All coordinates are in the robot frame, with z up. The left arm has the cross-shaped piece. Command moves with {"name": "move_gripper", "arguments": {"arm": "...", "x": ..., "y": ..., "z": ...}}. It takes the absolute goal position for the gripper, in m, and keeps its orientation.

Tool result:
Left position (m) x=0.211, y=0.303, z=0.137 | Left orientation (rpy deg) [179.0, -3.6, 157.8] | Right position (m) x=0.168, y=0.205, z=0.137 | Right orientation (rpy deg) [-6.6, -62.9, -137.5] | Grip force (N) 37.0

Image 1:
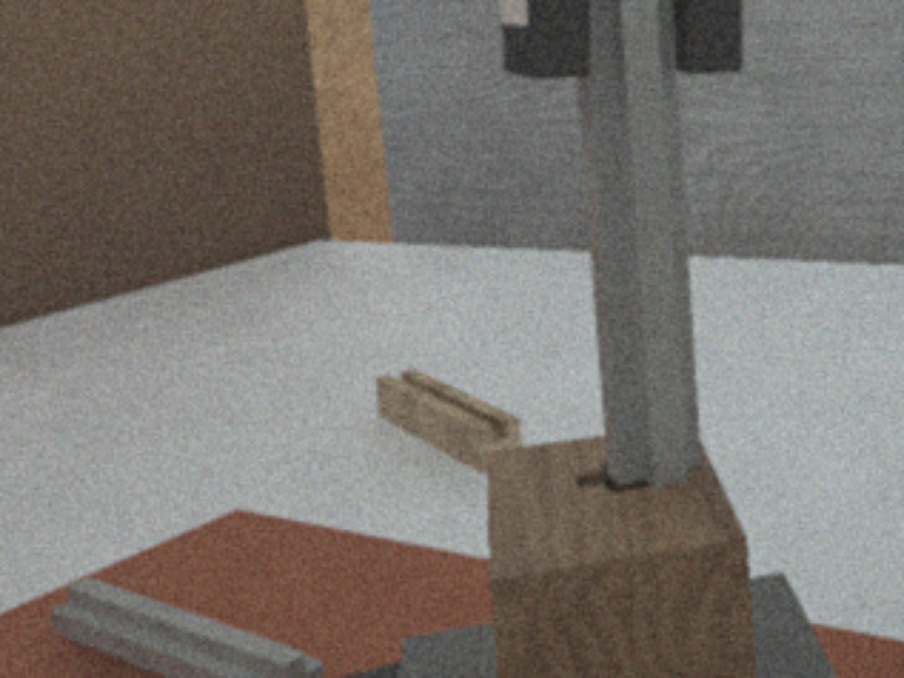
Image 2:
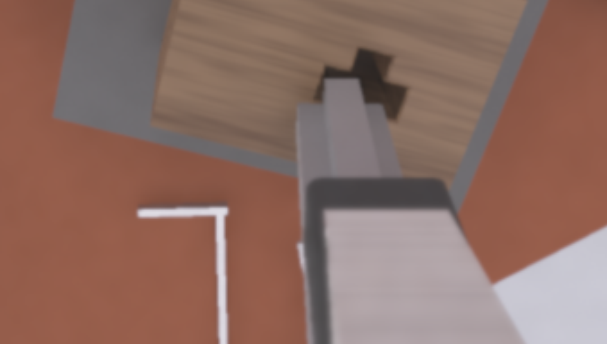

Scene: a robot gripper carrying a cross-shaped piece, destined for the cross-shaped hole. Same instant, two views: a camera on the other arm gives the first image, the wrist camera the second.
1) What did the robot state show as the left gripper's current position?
x=0.211, y=0.303, z=0.137

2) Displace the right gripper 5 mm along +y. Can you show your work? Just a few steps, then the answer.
Now at x=0.168, y=0.205, z=0.137
Move by x=0.000, y=0.005, z=0.000
x: 0.168 + 0.000 = 0.168
y: 0.205 + 0.005 = 0.210
z: 0.137 + 0.000 = 0.137
Answer: {"name": "move_gripper", "arguments": {"arm": "right", "x": 0.168, "y": 0.210, "z": 0.137}}
